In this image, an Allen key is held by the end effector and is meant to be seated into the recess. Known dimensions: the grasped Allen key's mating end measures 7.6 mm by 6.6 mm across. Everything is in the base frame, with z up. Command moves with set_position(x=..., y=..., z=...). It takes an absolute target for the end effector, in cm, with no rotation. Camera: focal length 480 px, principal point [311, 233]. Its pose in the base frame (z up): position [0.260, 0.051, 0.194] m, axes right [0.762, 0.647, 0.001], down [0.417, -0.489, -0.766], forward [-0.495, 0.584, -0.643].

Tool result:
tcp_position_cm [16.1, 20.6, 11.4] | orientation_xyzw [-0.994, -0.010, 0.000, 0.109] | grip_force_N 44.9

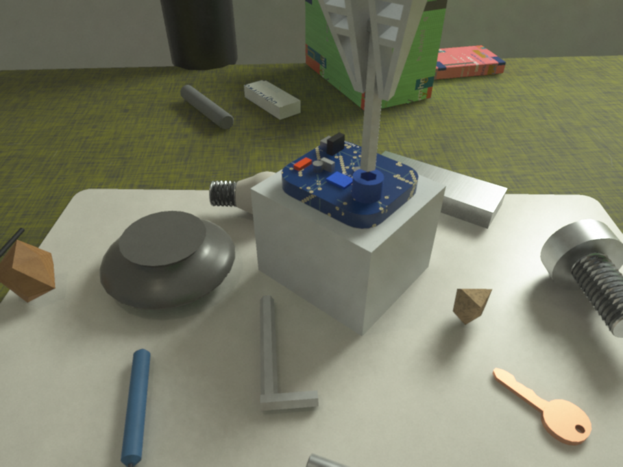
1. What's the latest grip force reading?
44.9 N
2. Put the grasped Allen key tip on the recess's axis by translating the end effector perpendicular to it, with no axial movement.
set_position(x=16.1, y=20.7, z=11.4)
